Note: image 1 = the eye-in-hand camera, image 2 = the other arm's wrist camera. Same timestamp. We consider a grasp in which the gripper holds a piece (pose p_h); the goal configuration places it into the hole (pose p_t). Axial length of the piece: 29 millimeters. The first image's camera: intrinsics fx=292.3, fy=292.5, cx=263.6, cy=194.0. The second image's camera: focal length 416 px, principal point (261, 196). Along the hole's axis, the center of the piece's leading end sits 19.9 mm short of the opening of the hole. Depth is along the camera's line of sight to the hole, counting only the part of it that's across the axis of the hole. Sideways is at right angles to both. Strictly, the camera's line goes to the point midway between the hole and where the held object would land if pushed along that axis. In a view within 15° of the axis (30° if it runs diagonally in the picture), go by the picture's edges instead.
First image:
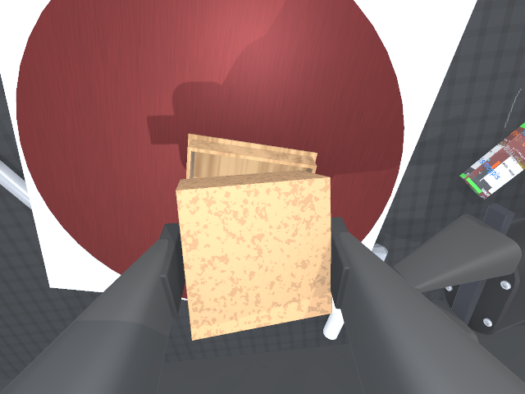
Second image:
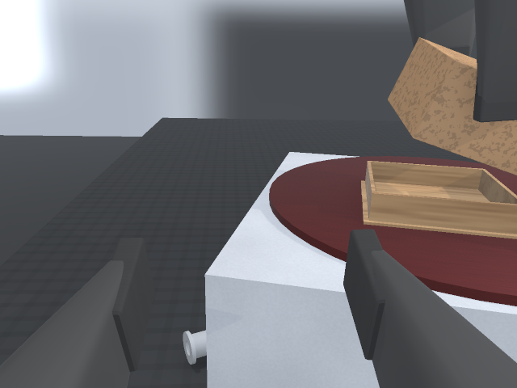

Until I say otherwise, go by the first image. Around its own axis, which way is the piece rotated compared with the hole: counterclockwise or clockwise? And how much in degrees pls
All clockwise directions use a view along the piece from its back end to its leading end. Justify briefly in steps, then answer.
Across its leading end, its midline runs from (186, 239) to (300, 225)
Matched to the hole, that would run from (186, 228) to (300, 234)
So it's rolled about 10° counterclockwise
Final answer: counterclockwise, 10 degrees
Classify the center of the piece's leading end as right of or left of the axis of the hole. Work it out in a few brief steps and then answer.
Leading end at (246, 231), hole at (244, 212)
Gap along the axis ≈ 19.9 mm
Pushed straight in, it lands at (247, 207)
Its miss has a component of 1.9 px right
Scale that way ≈ 2.12 px/mm
Offset = 1.9 / 2.12 = 0.9 mm
Final answer: right
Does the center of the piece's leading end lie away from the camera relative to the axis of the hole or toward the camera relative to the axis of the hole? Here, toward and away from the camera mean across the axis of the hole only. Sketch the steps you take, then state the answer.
The first image: leading end at (246, 231), hole at (244, 212)
The second image: leading end at (449, 135), hole at (434, 179)
Let g be the gap along the axis, d the offset away from the first image's camera, and s the offset to the right in the first image
s ≈ 0.9 mm
In the first image it looks 8.0 mm out along the axis: 0.52 g + 0.85 d - 0.01 s = 8.0
In the second image it looks 19.3 mm out along the axis: 0.97 g - 0.08 d - 0.24 s = 19.3
Solving: g = 19.9 mm, d = -2.7 mm
Final answer: toward
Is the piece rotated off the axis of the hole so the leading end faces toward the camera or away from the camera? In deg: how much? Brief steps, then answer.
Leading end at (246, 231)
20 mm back along its center line: (256, 248)
If it were straight, that would be at (244, 265)
The difference has a component of 14.6 px toward the camera
At about 2.27 px/mm, that's 14.6 / 2.27 = 6.4 mm
Its back end leans asin(6.4 / 20) = 19° that way, so its leading end points away from the camera
Final answer: away, 19 degrees
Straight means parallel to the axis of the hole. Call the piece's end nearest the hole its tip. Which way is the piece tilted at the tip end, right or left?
Left
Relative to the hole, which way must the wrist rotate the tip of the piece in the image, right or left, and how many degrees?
Right, 10 degrees
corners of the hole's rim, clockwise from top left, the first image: (191, 151), (312, 168), (288, 261), (185, 250)
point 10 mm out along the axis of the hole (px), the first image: (244, 223)
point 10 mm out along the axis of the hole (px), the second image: (438, 157)
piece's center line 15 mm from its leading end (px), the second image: (469, 102)
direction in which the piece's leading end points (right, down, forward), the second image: [-0.32, 0.81, 0.49]
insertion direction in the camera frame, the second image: [-0.02, 0.95, 0.32]
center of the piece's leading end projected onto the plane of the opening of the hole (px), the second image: (441, 180)
